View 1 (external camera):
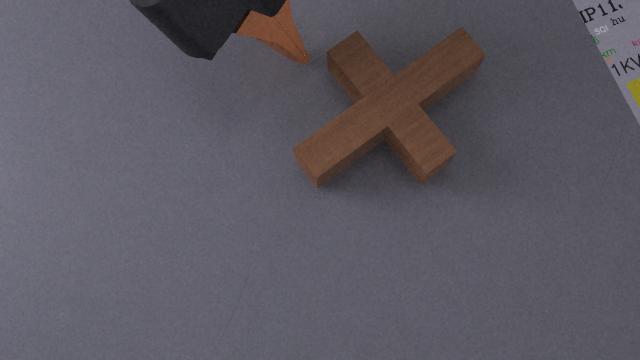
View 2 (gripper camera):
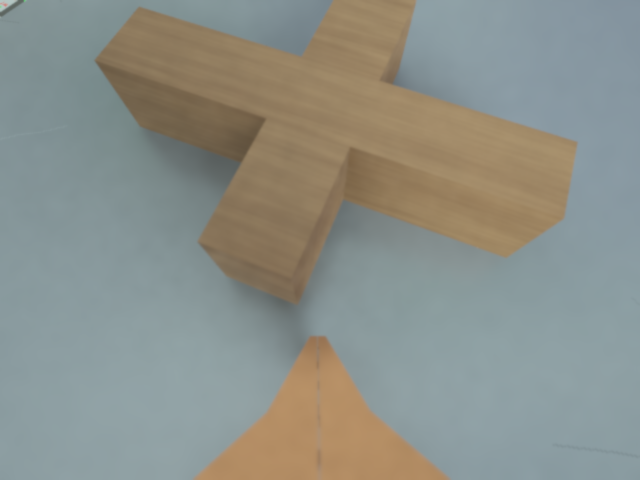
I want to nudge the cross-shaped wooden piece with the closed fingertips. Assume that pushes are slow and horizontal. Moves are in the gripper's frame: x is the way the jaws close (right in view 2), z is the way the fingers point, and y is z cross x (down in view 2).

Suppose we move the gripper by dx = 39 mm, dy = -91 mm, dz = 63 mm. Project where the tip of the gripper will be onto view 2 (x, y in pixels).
(408, 79)

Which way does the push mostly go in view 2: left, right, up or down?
up

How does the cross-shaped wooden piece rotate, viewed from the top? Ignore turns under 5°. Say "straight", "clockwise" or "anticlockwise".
anticlockwise
